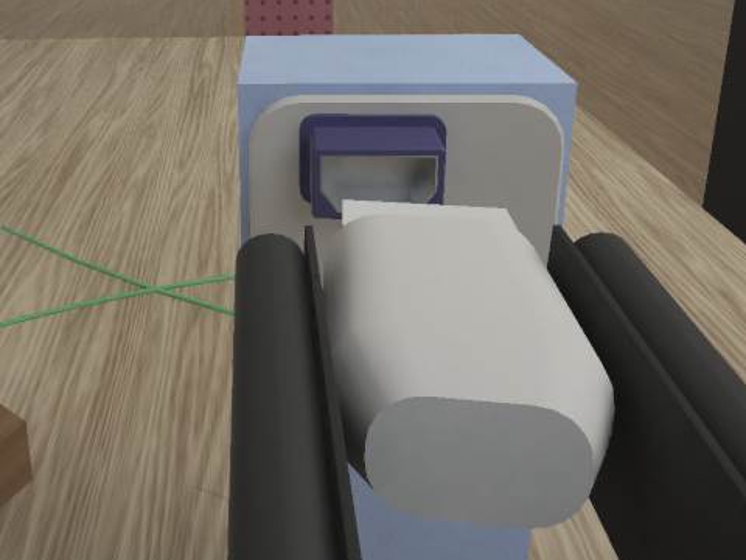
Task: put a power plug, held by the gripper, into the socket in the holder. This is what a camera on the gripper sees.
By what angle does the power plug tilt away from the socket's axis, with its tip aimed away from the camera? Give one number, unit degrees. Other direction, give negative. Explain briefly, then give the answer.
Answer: If it were straight, the power plug would be seen about 33° from end-on
It's seen about 26° from end-on
Its tail end leans 33 - 26 = 7° nearer to the camera, so its tip points further from the camera
So: 7
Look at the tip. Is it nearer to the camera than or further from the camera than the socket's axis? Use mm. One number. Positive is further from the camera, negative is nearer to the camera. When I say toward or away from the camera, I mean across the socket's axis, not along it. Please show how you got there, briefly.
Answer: Tip at [421, 241], socket at [378, 184]
Gap along the axis ≈ 37.5 mm
Pushed straight in, it lands at [380, 122]
Its miss has a component of 59.9 px nearer to the camera
Scale that way ≈ 5.3 px/mm
Offset = 59.9 / 5.3 = 11.3 mm
So: -11.3
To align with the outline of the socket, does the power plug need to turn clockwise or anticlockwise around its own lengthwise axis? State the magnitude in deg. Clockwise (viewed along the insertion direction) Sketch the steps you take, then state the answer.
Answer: Across its tip, its midline runs from [341, 237] to [502, 246]
Matched to the socket, that would run from [341, 238] to [502, 245]
So it's rolled about 1° clockwise
So: anticlockwise, 1°
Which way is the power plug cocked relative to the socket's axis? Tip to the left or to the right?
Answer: right
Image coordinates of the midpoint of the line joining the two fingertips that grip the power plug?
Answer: [425, 303]
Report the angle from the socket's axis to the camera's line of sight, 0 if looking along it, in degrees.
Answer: 28°
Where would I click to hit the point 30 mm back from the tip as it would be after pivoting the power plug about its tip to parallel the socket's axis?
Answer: [491, 446]
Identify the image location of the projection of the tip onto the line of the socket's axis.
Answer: [416, 326]
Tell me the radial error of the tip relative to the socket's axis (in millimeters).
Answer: 11.8 mm
